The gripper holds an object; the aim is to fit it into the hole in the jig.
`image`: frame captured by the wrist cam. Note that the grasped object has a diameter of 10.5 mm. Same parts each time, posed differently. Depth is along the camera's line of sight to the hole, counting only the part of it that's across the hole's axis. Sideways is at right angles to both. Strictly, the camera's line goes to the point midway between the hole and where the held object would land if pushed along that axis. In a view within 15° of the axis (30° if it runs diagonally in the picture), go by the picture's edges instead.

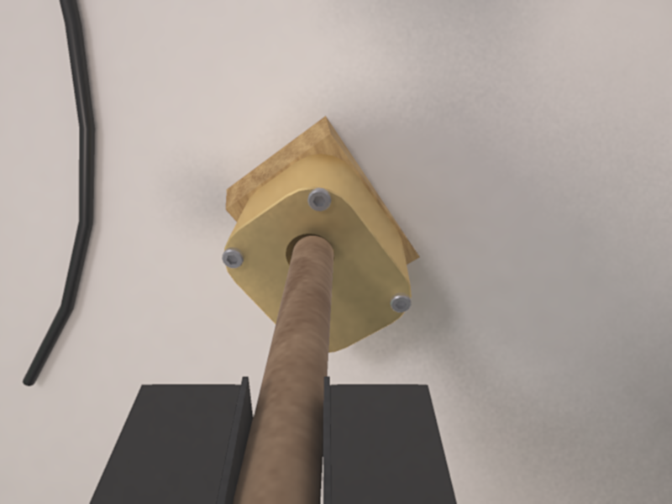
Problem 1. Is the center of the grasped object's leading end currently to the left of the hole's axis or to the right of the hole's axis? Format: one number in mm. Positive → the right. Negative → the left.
0.8
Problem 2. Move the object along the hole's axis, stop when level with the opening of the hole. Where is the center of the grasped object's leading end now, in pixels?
(314, 249)
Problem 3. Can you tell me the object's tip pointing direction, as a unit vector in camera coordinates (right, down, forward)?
[0.03, -0.43, 0.90]

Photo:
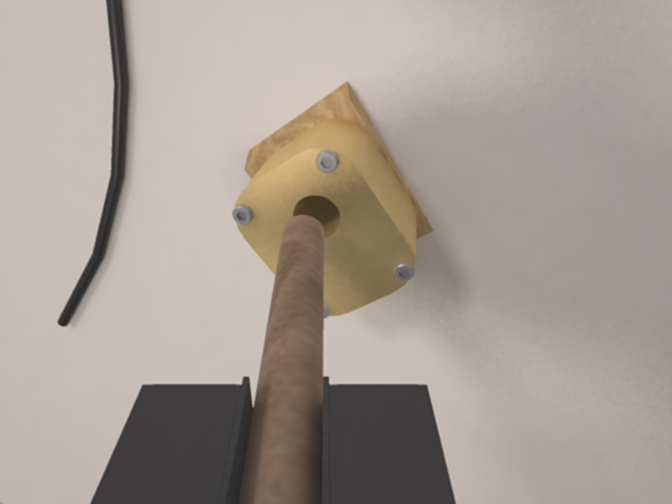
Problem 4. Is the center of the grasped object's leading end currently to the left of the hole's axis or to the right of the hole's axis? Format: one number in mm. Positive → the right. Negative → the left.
-1.4
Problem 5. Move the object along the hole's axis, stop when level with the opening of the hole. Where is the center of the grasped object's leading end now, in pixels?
(311, 215)
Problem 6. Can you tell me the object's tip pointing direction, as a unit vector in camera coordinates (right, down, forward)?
[-0.01, -0.53, 0.85]

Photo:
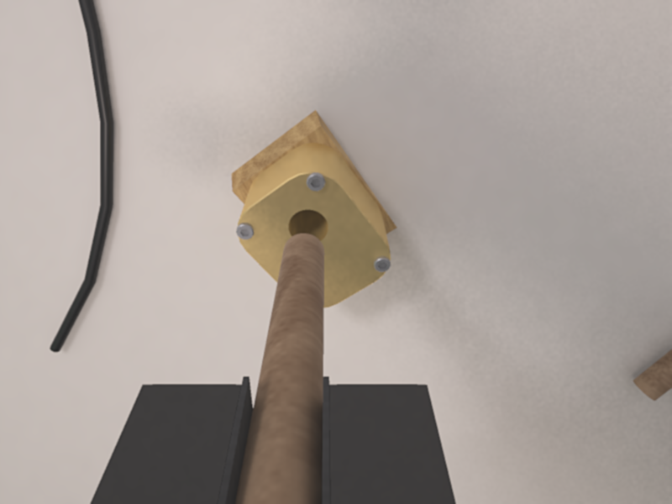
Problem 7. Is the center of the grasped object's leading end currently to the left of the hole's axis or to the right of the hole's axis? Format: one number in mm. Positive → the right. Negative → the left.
-0.7
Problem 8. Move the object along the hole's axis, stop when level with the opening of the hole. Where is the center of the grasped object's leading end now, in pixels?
(308, 199)
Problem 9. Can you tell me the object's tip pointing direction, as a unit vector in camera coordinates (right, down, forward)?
[-0.01, -0.44, 0.90]

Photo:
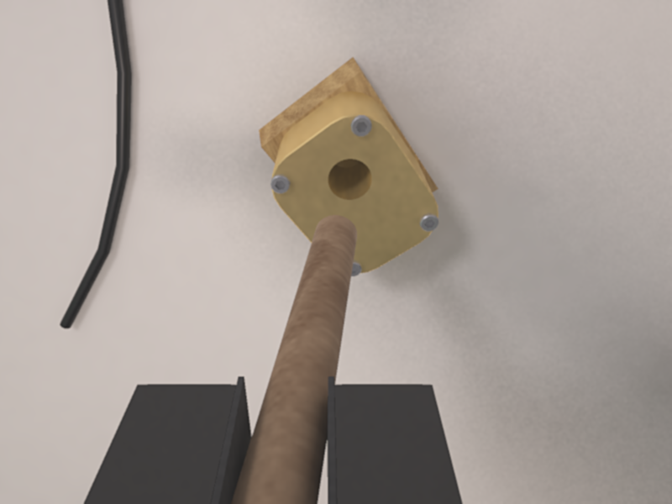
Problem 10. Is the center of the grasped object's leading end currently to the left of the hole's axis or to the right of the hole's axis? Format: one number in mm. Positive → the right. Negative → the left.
-4.7
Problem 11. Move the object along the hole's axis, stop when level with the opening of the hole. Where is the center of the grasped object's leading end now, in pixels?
(334, 189)
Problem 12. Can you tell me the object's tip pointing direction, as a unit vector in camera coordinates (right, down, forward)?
[0.12, -0.53, 0.84]

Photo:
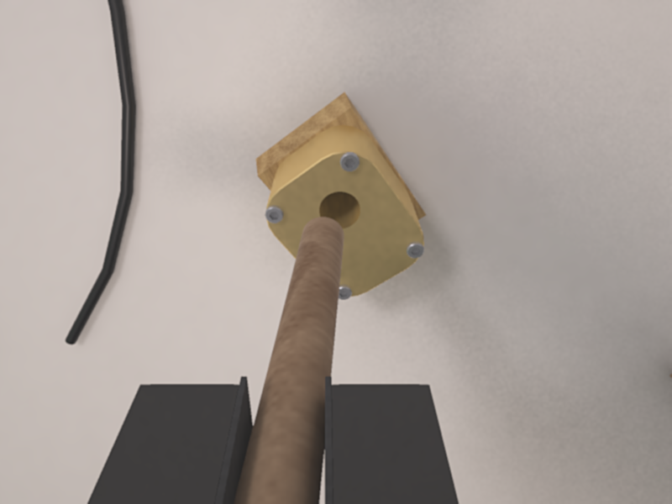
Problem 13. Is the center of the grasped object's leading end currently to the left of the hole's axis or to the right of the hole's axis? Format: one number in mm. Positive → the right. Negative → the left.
-4.7
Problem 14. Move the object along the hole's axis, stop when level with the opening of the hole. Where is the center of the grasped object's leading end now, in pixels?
(324, 189)
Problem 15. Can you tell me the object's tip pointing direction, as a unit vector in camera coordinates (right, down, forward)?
[0.07, -0.52, 0.85]

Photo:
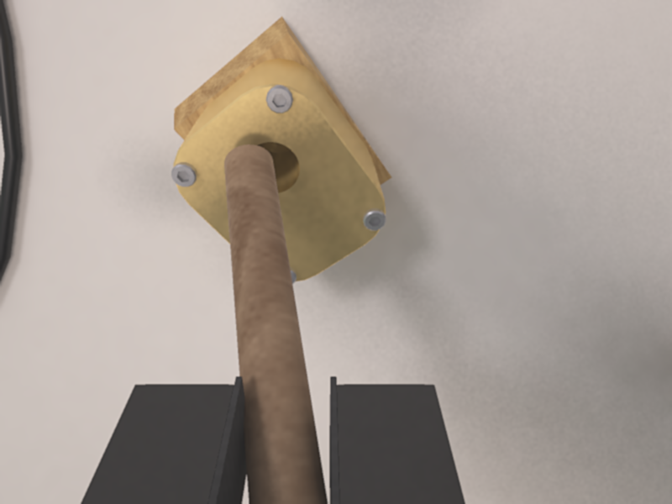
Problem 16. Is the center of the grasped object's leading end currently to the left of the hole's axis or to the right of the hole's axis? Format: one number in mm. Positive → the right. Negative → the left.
-5.3
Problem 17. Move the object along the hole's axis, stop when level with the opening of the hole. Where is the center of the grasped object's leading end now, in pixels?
(251, 152)
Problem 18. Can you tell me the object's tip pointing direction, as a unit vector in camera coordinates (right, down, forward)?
[-0.18, -0.80, 0.57]

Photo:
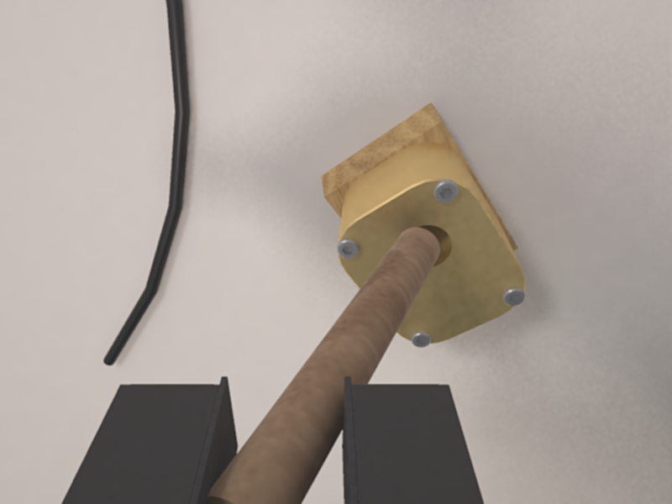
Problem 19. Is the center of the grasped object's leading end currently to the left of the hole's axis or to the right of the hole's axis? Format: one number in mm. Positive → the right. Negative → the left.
-2.0
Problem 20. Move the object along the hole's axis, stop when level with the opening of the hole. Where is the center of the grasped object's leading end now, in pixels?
(415, 231)
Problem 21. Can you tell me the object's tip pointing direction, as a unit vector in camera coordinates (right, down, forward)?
[0.44, -0.47, 0.77]

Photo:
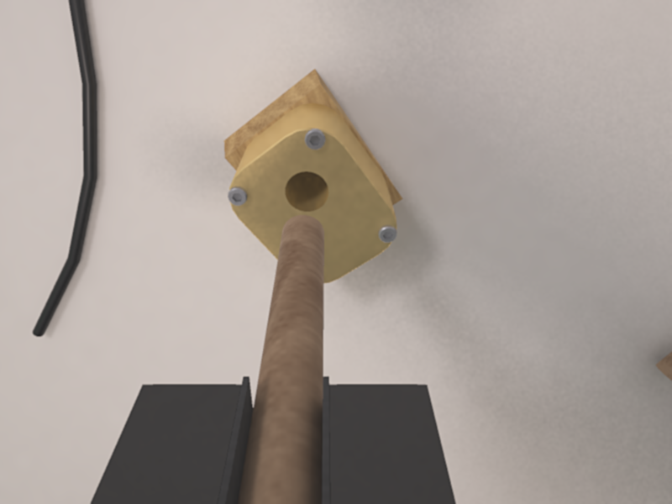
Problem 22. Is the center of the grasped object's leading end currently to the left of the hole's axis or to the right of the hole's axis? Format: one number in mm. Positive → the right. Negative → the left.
0.0
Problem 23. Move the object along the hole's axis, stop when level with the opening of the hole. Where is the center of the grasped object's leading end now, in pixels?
(306, 192)
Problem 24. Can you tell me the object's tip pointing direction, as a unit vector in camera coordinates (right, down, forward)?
[-0.01, -0.53, 0.85]
